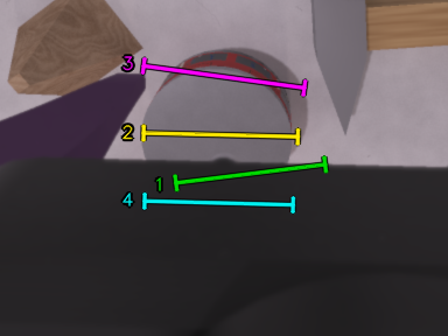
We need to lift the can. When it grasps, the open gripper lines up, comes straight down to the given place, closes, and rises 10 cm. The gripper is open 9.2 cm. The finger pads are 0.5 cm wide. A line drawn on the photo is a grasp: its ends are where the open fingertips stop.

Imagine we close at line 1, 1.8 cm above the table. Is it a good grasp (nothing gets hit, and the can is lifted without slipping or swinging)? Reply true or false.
false
